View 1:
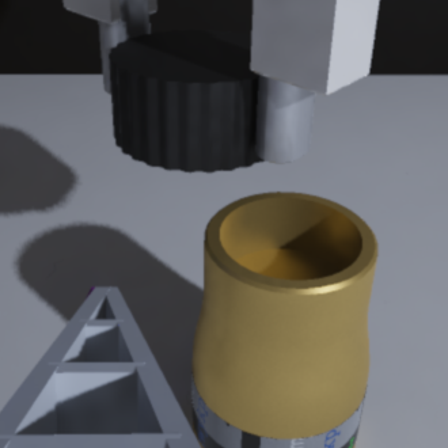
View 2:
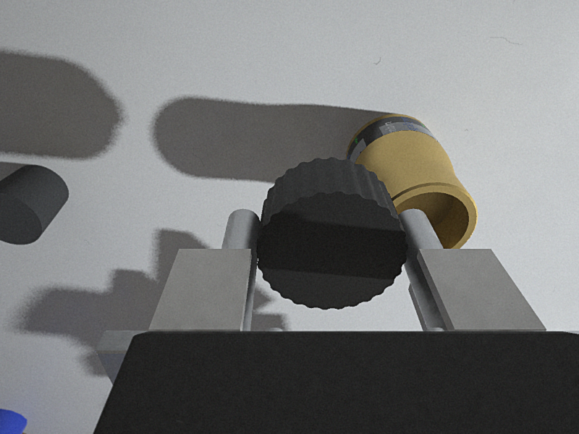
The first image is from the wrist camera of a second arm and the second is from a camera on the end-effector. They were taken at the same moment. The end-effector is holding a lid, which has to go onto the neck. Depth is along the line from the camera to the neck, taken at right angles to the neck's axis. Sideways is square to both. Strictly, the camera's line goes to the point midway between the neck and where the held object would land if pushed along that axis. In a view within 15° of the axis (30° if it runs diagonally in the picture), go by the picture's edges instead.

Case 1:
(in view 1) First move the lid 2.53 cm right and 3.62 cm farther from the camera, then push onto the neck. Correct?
Not yet. That move goes the wrong way. Swing the lid's tail end 2.7° closer to the camera, pivoting on its leading end. Shift the lid 2.53 cm right and 3.62 cm closer to the camera. Then guide it straight on.

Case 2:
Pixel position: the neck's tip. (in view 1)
(290, 235)

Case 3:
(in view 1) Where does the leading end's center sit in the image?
(199, 134)

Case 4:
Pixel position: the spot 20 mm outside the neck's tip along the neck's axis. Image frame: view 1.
(297, 164)

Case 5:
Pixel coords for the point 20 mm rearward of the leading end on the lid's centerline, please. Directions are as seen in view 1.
(200, 67)

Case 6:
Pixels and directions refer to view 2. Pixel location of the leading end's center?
(326, 216)

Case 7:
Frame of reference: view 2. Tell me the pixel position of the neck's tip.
(425, 228)

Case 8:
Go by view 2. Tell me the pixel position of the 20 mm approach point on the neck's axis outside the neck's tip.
(441, 260)

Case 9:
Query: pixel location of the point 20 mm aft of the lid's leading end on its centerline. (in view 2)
(330, 249)

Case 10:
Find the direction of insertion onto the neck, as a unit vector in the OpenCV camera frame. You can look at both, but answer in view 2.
[0.00, -0.58, 0.82]

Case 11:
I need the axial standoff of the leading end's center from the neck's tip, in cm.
0.87 cm

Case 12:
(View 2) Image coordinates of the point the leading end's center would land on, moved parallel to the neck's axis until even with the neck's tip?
(324, 204)

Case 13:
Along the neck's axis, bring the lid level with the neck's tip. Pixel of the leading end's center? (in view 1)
(199, 161)

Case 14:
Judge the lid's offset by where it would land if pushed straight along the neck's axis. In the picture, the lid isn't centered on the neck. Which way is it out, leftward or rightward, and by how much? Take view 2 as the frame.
Leftward, 34.8 mm

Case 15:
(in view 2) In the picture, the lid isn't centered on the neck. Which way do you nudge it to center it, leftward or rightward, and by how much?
Rightward, 34.8 mm
